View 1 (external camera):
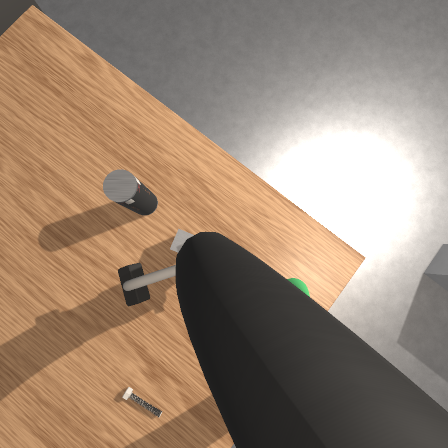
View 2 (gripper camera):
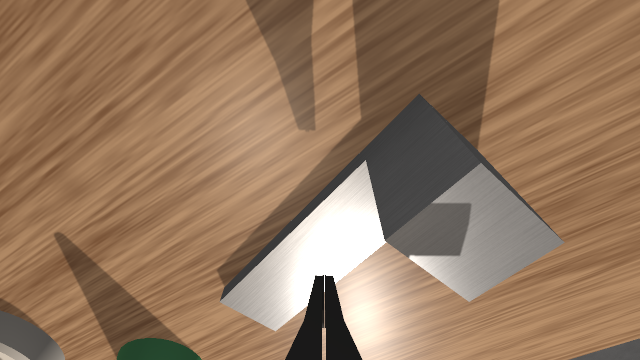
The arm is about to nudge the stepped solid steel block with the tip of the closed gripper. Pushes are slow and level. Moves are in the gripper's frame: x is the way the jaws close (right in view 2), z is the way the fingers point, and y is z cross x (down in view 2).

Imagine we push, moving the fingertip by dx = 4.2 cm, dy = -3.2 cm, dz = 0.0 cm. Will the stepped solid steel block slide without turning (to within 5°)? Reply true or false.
true

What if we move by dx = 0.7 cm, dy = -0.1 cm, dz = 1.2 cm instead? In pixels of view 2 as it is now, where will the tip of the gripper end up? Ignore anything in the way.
(339, 262)
